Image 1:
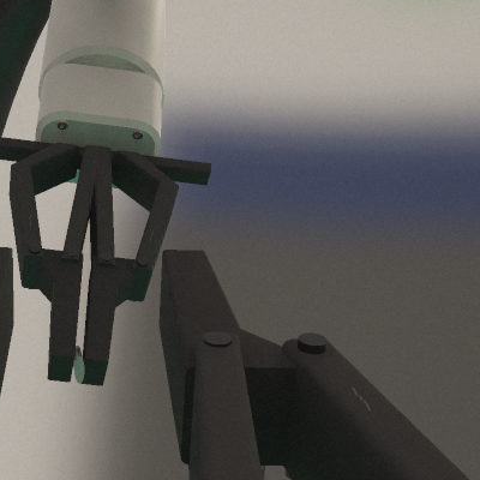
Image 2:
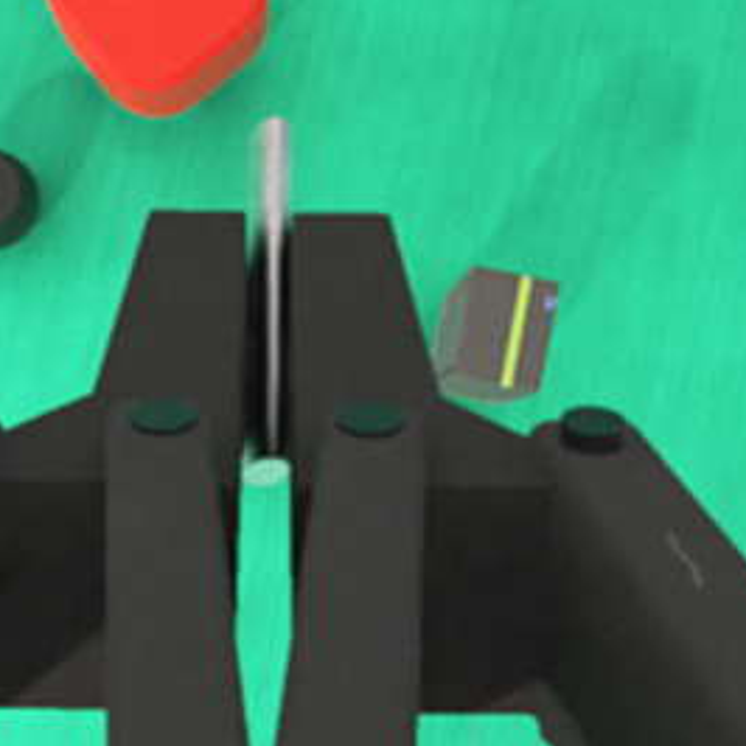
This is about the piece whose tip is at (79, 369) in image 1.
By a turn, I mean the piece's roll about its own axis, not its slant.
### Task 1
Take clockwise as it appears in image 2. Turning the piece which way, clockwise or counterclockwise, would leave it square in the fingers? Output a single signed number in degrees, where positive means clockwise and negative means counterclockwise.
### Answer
-7

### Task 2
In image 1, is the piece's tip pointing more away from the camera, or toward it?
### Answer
toward

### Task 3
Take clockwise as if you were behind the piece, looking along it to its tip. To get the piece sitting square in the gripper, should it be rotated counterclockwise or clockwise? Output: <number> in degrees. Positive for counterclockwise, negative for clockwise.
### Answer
7

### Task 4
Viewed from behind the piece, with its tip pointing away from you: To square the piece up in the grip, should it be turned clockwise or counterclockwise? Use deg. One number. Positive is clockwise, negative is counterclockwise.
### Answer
-7
